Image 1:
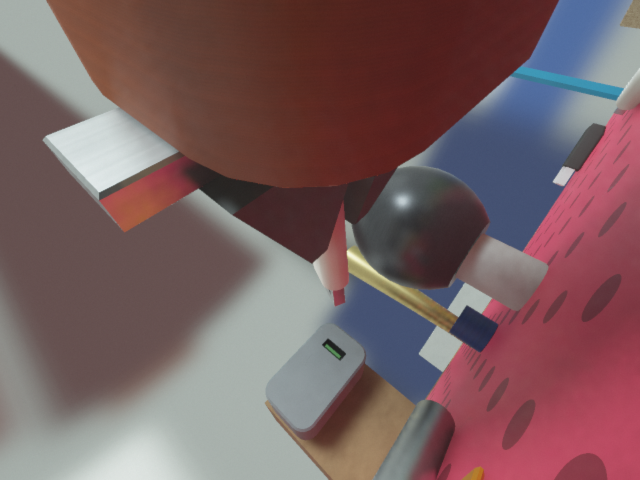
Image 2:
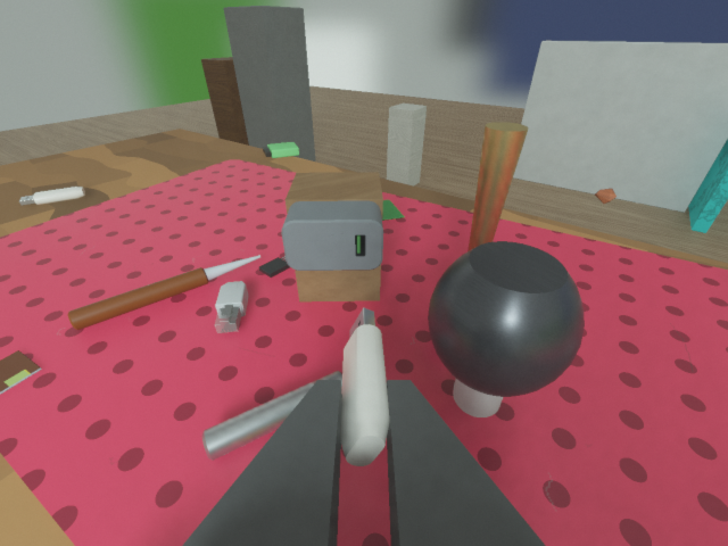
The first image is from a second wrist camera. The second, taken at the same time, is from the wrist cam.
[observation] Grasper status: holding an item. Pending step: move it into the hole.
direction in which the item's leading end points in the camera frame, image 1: [0.11, 0.71, 0.69]

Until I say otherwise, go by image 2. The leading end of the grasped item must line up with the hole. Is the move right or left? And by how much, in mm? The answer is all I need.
right, 0.1 mm

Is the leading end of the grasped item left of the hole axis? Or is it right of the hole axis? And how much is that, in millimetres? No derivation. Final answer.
left, 0.1 mm
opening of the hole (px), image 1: (333, 349)
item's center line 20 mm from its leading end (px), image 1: (328, 257)
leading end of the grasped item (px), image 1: (333, 292)
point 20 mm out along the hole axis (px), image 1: (334, 332)
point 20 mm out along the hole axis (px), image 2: (360, 268)
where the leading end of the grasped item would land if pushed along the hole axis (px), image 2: (360, 245)
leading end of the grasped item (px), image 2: (361, 321)

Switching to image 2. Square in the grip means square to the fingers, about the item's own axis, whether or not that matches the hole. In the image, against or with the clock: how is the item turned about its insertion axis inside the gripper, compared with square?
with the clock

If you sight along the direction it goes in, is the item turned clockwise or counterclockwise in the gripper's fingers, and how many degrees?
Clockwise, 26 degrees

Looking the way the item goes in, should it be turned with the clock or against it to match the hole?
Against it
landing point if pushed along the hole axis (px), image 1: (333, 349)
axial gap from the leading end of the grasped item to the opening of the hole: 54.8 mm

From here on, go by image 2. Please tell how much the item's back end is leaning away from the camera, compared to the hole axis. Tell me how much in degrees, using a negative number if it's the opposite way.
-6

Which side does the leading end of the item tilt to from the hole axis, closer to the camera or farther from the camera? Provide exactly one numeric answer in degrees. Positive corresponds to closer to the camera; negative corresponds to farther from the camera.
-6

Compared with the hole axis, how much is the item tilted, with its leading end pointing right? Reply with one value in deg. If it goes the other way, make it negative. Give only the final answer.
0
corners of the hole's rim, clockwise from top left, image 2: (355, 234), (365, 234), (365, 256), (355, 256)
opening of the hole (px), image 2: (360, 245)
